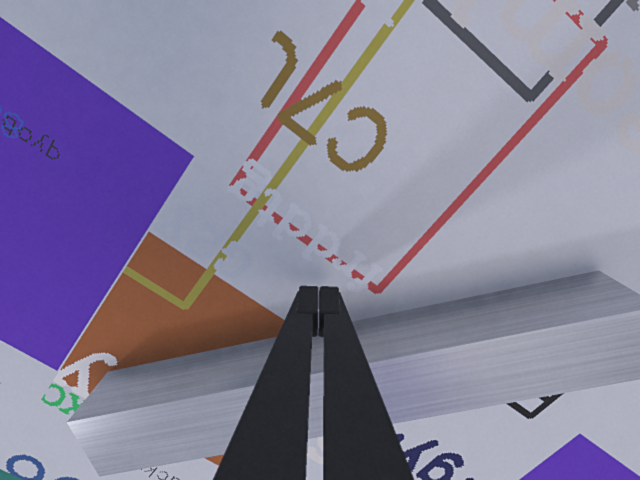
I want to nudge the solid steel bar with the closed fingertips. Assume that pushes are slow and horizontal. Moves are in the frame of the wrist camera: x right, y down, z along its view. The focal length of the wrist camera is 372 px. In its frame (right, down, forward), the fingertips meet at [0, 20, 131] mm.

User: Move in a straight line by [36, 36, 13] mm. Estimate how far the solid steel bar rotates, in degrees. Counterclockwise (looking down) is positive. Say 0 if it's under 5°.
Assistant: -16

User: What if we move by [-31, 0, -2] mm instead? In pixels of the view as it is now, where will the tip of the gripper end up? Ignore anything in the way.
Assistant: [228, 298]

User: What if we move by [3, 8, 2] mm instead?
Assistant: [327, 318]

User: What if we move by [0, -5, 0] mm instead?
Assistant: [318, 284]

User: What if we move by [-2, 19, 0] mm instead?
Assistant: [313, 350]
